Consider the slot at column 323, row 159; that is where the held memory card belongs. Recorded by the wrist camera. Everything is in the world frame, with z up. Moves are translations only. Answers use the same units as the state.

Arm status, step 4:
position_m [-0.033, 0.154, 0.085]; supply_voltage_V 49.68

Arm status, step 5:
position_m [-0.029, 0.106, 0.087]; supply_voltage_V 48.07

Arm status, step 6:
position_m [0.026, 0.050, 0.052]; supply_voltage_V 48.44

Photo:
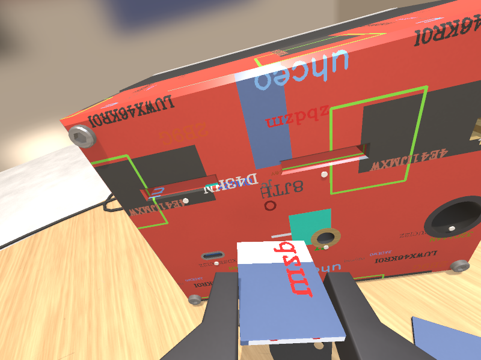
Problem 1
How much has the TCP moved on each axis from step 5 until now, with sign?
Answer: [0.055, -0.056, -0.035]
